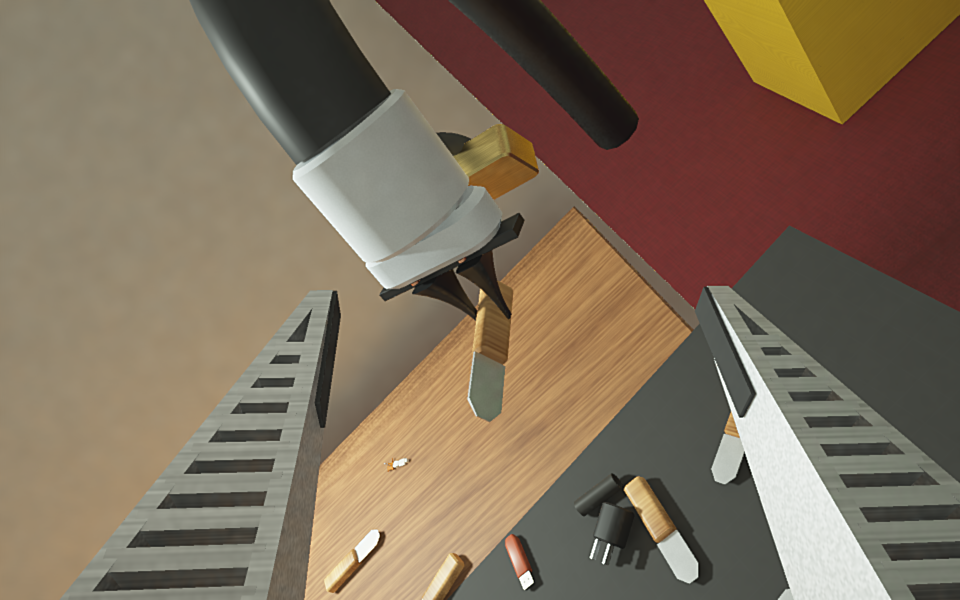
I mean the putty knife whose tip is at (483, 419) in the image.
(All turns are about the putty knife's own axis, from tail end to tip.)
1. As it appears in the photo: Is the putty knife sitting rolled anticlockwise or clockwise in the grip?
anticlockwise
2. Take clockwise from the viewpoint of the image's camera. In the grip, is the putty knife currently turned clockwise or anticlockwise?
anticlockwise
